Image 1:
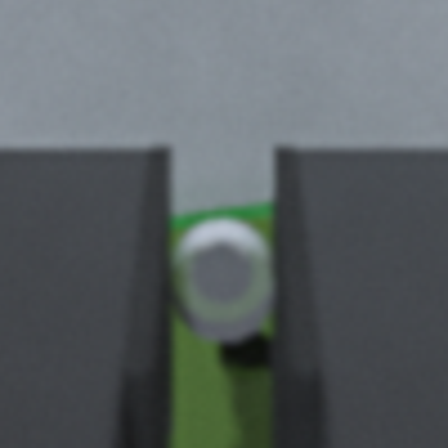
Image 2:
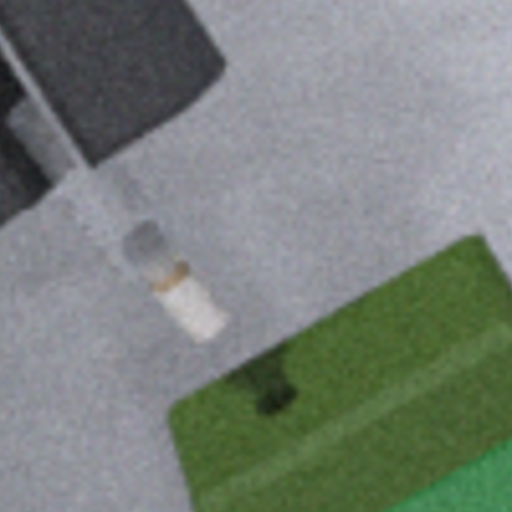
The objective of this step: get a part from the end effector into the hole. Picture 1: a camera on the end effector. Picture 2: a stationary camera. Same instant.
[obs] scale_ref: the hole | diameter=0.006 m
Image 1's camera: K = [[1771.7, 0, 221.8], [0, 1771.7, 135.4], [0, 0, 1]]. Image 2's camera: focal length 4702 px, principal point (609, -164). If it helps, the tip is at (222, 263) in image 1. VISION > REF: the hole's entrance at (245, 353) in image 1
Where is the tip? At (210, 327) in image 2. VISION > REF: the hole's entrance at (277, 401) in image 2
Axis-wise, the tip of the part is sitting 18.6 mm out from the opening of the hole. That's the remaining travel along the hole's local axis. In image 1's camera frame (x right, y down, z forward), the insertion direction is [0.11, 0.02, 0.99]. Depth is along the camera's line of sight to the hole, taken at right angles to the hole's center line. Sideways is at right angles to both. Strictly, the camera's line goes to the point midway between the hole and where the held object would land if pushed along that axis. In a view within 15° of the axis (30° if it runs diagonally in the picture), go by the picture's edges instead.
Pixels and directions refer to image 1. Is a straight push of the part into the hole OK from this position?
No. Tilt the part's tail end 6° to the left, pivoting on its tip. Move the part 10 mm toward the bottom of the picture. Then guide it straight in.
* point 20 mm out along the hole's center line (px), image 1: (226, 374)
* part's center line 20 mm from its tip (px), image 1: (222, 276)
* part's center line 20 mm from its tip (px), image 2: (115, 208)
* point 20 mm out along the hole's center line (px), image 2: (200, 279)
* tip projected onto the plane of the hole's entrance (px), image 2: (282, 442)
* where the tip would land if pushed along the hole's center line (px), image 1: (241, 254)
